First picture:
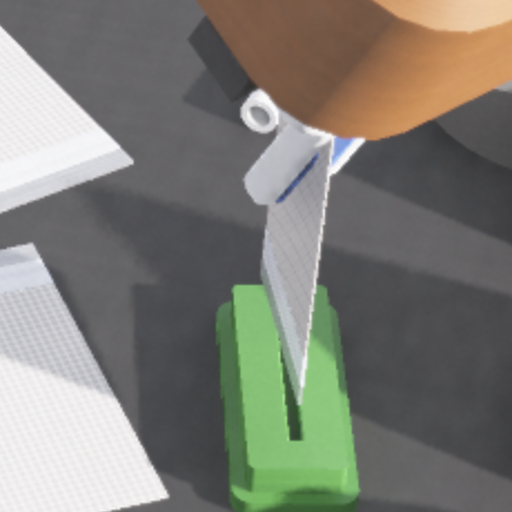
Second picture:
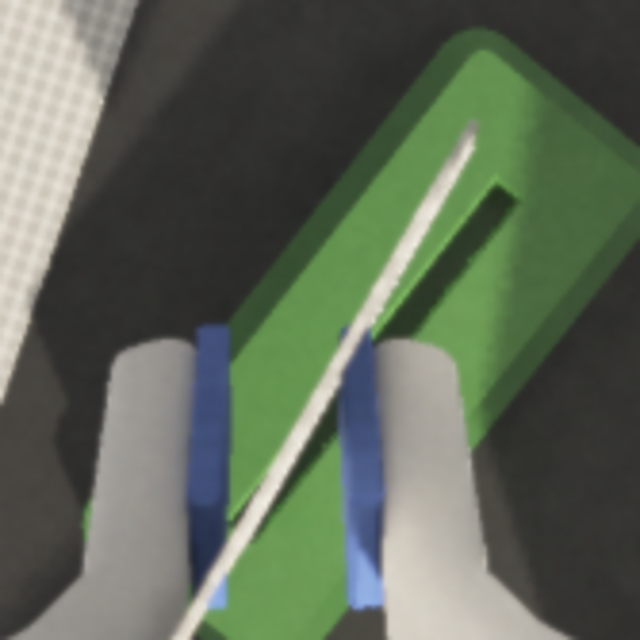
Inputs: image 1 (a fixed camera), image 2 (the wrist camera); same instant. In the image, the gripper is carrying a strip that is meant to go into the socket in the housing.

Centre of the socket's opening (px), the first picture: (288, 374)
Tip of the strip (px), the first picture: (280, 338)
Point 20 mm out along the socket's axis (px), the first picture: (300, 270)
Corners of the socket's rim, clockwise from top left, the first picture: (276, 311), (288, 311), (302, 439), (289, 439)
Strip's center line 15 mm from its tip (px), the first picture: (288, 266)
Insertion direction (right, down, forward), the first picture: [0.04, 0.73, 0.68]
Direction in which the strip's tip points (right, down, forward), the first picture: [0.05, 0.67, 0.74]
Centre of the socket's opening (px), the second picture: (373, 361)
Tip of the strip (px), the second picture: (360, 337)
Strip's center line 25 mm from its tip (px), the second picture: (333, 379)
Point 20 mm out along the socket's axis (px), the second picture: (377, 371)
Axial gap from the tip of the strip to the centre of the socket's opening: 6.4 mm
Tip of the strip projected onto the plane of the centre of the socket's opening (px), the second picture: (359, 335)
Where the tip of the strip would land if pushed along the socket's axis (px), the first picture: (276, 370)
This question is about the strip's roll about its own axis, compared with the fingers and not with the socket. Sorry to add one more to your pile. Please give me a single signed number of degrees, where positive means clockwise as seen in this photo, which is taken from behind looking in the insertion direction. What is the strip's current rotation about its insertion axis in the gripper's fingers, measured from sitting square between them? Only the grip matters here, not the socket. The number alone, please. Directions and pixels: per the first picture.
30
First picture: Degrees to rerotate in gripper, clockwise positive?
-30°
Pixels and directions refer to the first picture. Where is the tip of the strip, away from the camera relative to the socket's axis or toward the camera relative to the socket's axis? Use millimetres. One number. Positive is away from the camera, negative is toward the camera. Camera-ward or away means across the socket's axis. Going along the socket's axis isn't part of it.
0.5
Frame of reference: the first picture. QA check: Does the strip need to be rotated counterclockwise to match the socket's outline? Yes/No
No
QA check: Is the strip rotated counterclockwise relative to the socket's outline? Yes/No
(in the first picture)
Yes
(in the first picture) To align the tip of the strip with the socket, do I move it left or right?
Right
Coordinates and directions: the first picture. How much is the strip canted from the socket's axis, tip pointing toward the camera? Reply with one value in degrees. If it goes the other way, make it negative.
-5
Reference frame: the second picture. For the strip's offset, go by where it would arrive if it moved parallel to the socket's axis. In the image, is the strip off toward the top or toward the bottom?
Top
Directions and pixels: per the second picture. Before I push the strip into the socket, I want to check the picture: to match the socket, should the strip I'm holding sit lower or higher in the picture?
lower
